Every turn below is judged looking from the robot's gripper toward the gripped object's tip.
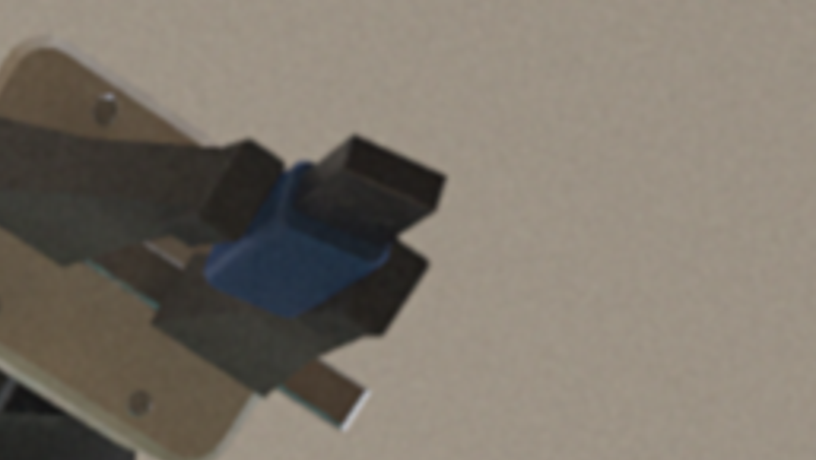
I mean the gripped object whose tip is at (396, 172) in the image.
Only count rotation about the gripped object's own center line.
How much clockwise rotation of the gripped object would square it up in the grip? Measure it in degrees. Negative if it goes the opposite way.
-11
